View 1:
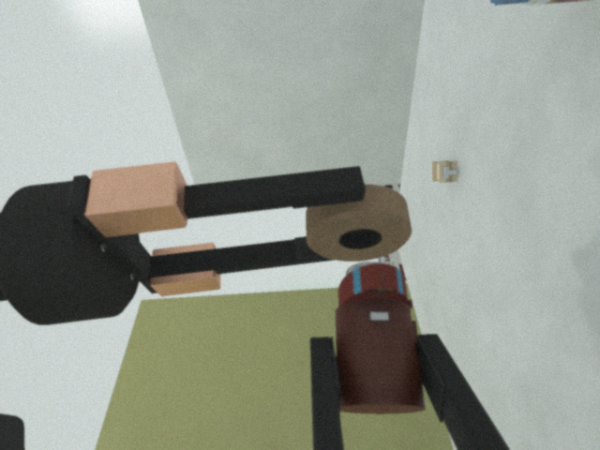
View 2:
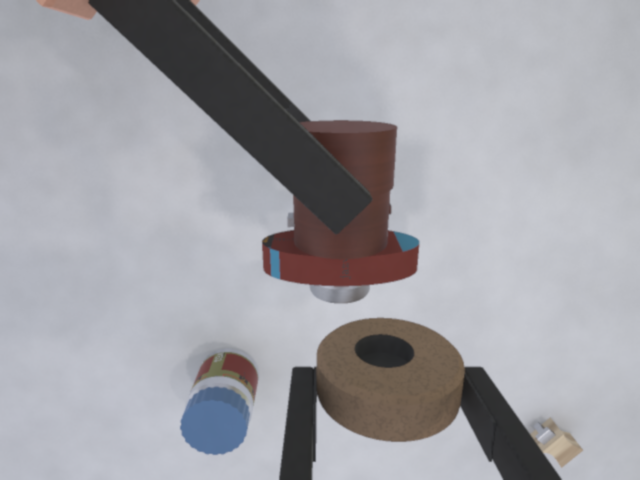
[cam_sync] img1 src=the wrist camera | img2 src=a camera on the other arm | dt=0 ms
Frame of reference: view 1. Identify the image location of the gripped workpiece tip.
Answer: [369, 270]
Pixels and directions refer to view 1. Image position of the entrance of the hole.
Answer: [360, 239]
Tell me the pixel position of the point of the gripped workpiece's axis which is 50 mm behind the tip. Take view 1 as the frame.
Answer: [378, 397]
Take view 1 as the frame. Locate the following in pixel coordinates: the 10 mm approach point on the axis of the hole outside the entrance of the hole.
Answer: [362, 258]
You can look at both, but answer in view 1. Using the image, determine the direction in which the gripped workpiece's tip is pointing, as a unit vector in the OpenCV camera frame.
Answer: [0.02, -0.87, 0.50]
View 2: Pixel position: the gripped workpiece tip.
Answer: [339, 289]
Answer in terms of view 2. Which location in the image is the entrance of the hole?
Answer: [384, 349]
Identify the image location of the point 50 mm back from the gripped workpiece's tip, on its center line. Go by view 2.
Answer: [342, 140]
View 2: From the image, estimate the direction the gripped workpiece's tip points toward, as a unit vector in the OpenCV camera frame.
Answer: [0.00, 0.93, 0.36]
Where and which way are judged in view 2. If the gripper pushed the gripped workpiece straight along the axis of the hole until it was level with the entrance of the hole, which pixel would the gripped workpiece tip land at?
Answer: [338, 349]
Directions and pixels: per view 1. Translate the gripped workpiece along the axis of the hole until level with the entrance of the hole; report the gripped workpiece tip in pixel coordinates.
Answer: [363, 222]
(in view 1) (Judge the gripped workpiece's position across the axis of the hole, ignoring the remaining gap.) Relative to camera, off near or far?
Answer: Near
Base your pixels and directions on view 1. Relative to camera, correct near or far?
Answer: Far
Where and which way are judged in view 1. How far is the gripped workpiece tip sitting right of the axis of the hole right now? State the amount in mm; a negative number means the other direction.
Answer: 3
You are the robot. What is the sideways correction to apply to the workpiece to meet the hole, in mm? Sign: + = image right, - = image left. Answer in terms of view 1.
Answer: -3 mm
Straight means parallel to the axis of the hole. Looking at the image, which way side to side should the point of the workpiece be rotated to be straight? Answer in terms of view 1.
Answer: Left
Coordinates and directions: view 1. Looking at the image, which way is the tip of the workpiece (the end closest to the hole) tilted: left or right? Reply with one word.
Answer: right
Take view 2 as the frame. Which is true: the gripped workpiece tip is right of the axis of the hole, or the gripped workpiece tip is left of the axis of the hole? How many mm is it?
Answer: Left, 16 mm
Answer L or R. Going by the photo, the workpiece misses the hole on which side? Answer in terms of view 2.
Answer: L
